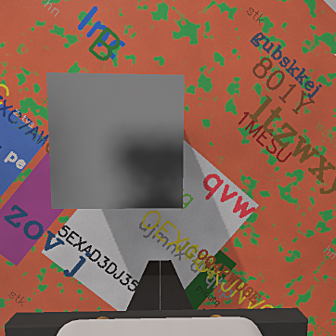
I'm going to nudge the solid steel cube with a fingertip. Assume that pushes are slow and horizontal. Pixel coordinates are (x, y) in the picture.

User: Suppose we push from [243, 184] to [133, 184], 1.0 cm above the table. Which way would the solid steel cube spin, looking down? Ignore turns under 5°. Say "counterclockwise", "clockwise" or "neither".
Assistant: clockwise
